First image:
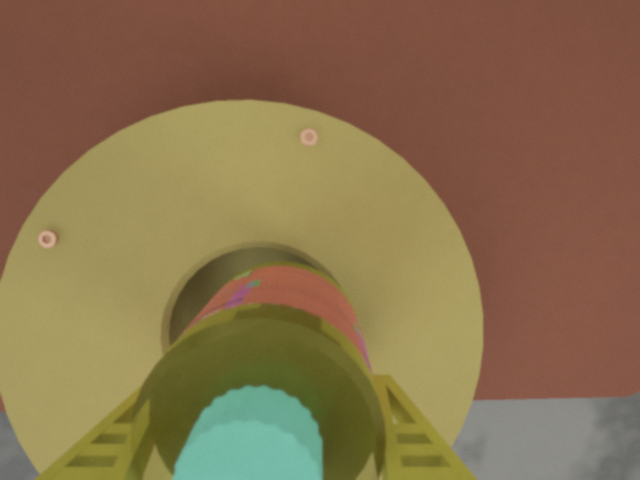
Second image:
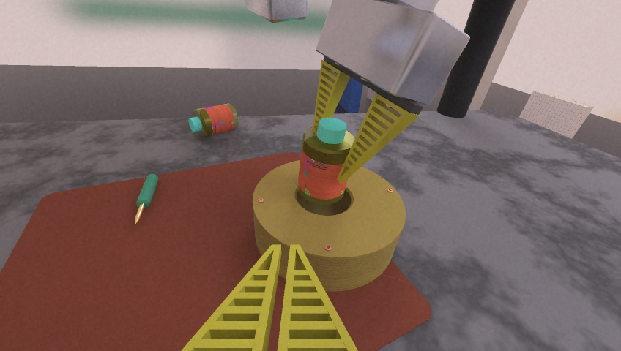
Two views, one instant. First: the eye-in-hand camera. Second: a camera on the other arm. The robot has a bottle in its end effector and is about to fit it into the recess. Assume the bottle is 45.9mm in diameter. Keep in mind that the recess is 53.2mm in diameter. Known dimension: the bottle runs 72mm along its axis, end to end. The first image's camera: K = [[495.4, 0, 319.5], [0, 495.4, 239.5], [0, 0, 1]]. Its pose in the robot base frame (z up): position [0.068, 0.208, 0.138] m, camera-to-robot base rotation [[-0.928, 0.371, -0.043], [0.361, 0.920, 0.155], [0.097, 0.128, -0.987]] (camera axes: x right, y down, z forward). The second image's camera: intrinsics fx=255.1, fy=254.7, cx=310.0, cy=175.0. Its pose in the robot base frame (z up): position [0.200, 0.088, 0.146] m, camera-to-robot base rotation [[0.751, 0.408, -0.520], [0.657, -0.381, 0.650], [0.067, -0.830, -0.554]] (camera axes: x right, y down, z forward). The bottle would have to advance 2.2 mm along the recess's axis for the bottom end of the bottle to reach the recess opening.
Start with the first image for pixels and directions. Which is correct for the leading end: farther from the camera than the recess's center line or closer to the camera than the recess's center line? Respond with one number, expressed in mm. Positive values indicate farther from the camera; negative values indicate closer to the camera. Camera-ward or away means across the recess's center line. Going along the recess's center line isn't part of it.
-0.4

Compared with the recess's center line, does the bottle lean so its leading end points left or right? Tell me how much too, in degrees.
Right, 6 degrees

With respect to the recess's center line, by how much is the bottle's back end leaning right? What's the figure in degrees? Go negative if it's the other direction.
-6
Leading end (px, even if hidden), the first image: (282, 336)
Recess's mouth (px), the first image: (258, 336)
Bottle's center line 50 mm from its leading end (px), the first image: (263, 420)
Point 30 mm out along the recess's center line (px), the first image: (255, 376)
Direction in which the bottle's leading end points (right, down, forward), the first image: [0.00, -0.13, 0.99]
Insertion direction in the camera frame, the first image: [-0.10, -0.13, 0.99]
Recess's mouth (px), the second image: (324, 195)
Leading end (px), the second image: (320, 189)
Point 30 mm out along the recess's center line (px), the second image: (327, 169)
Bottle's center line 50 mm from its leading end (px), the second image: (328, 146)
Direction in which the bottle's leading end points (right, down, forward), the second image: [-0.11, 0.78, 0.62]
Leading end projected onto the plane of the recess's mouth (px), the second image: (320, 191)
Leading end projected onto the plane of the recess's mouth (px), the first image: (282, 334)

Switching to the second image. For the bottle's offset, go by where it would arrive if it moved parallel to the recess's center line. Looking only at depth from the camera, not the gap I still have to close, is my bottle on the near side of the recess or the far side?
It's on the far side.
